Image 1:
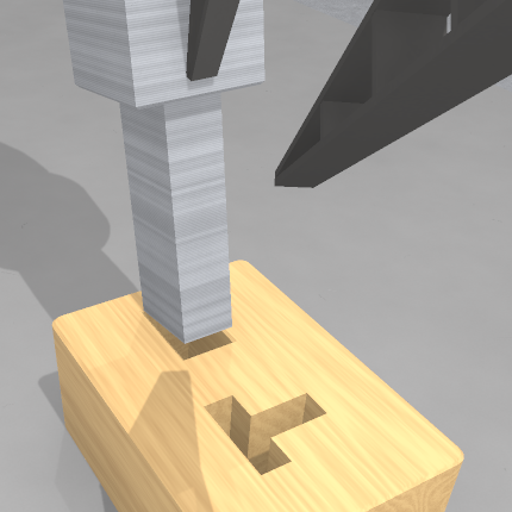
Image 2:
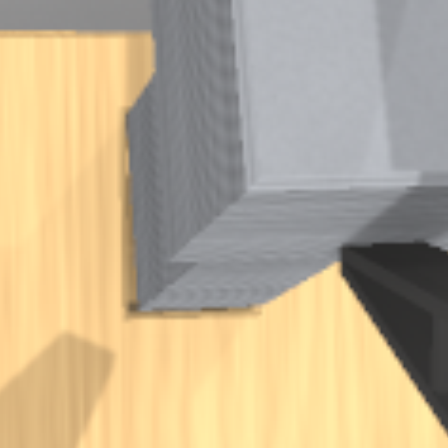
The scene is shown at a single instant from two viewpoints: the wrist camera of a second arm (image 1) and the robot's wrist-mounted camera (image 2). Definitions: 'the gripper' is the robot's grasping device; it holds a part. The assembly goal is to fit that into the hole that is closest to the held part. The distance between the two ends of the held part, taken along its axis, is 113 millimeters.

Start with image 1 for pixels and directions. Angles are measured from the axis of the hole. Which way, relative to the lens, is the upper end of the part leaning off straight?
Away from the lens
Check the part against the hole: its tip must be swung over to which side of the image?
Left
